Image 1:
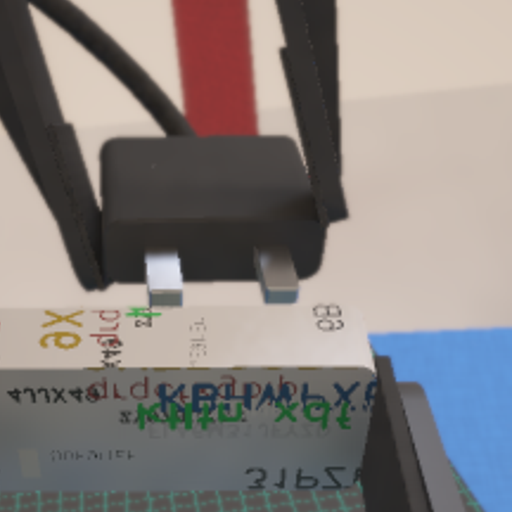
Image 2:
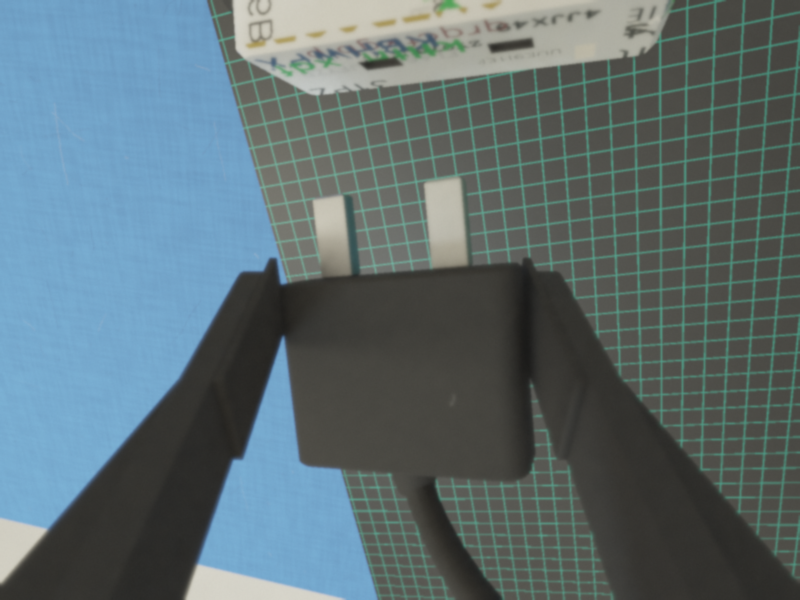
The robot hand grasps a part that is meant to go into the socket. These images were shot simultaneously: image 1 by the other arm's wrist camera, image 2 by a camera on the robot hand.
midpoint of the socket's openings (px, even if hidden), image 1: [164, 364]
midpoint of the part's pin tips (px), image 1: [224, 298]
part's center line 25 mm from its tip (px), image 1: [210, 227]
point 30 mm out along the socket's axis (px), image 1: [165, 265]
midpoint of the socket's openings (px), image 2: [443, 55]
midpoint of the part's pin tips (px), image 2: [386, 188]
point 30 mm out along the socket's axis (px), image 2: [445, 238]
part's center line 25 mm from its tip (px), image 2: [400, 324]
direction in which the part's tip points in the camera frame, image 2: [-0.10, -0.99, -0.10]
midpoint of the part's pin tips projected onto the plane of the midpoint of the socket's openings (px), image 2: [383, 66]
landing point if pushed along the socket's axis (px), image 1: [228, 370]
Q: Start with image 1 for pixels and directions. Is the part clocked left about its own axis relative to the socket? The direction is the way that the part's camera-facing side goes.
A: no
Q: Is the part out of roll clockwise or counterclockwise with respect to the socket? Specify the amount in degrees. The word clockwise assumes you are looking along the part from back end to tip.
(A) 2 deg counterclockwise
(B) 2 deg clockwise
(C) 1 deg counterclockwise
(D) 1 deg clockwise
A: A
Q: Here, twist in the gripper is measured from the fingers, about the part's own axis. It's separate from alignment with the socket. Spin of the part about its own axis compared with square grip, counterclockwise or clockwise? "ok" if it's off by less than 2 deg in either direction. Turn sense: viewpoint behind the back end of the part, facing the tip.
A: counterclockwise
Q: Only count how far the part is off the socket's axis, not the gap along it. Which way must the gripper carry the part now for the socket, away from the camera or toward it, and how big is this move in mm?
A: Toward the camera, 1.7 mm.
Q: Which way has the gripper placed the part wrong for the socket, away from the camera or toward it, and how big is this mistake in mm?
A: Away from the camera, 1.7 mm.
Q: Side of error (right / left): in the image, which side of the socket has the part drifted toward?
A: Right
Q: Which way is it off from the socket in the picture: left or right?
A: Right
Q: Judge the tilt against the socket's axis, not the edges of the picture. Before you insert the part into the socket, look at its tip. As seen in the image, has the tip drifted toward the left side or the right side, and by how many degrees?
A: The right side, 5 degrees
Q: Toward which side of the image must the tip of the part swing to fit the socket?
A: Left
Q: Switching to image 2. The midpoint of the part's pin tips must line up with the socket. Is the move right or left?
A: right
